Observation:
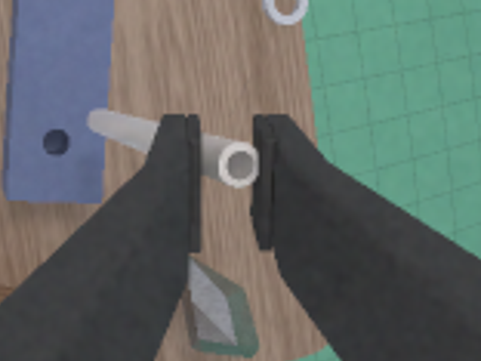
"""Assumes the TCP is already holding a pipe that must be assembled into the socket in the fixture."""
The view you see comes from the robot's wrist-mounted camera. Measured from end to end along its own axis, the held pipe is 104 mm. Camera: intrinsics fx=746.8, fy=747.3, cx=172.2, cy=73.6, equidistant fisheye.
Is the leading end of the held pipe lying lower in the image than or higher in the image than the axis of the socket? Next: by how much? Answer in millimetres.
Higher, 9.5 mm
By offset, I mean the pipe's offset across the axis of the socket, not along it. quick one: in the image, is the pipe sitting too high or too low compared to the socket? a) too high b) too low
a
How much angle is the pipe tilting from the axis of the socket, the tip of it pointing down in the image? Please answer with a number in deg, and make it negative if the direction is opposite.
0
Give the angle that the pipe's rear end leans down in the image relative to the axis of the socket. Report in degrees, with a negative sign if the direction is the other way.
0
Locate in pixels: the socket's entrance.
(56, 142)
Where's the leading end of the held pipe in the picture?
(99, 120)
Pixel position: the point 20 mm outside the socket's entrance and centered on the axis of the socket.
(66, 148)
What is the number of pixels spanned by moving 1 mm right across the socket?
3.0
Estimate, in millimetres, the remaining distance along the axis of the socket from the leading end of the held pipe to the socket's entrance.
Hard to tell when looking along the axis: about 19 to 45 mm. A side view would help.
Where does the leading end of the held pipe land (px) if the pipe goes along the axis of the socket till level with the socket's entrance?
(76, 113)
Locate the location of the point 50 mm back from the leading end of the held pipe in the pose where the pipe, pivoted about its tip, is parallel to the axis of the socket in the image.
(145, 135)
